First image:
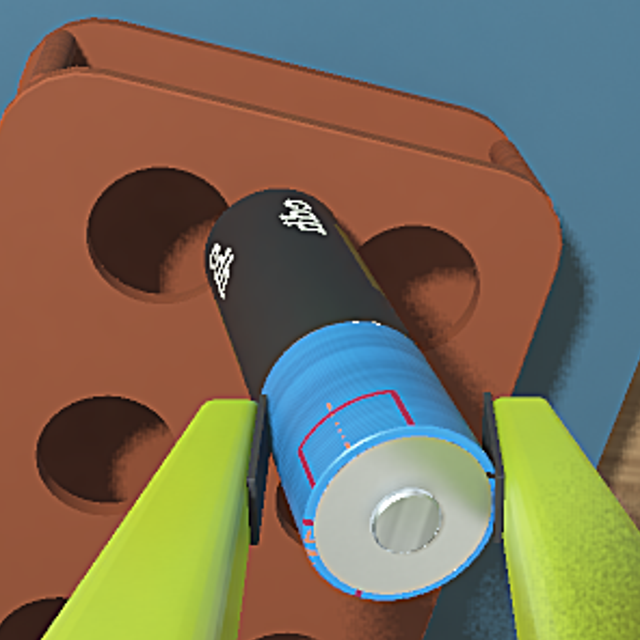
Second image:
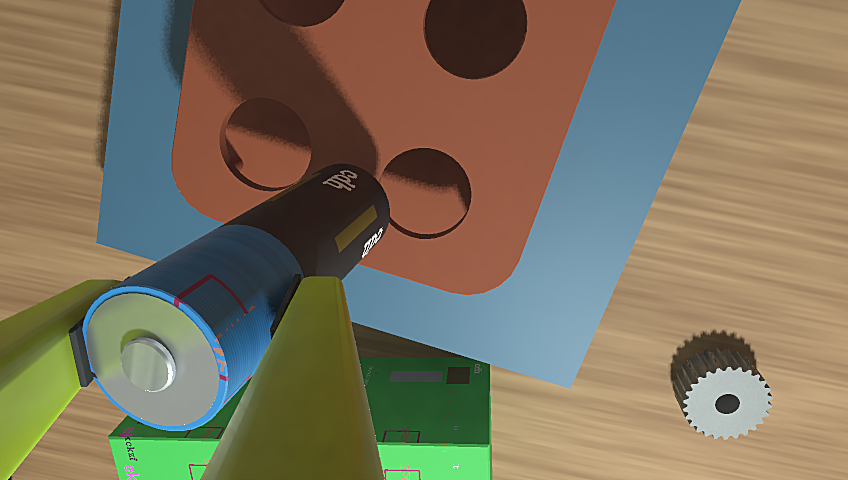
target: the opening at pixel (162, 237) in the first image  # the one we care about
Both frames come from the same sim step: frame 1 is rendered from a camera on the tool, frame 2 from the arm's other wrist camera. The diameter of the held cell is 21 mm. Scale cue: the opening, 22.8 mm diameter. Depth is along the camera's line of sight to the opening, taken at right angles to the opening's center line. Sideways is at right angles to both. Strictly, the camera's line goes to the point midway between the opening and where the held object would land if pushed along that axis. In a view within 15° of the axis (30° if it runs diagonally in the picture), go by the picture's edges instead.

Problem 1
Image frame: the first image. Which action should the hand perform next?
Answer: Tilt the held cell's rear end 8° left, pivoting on its leading end. Shift the held cell 17 mm left and 1 mm farther from the camera. Then slide it straight in.
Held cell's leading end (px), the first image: (274, 254)
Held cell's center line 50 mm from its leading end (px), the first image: (356, 420)
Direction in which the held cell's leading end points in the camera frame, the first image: [-0.26, -0.38, 0.89]
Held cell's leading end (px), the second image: (346, 208)
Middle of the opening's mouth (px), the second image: (424, 194)
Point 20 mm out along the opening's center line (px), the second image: (414, 219)
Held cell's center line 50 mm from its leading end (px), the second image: (233, 297)
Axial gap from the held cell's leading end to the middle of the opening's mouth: 11 mm
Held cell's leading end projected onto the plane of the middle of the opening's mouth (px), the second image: (355, 195)
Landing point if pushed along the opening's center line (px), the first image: (271, 227)
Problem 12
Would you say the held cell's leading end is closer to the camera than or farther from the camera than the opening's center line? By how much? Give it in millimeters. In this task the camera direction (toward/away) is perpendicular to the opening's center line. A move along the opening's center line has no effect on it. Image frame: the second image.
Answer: Farther, 9 mm
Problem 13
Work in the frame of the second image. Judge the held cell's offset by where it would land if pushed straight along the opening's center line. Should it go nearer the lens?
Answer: Yes
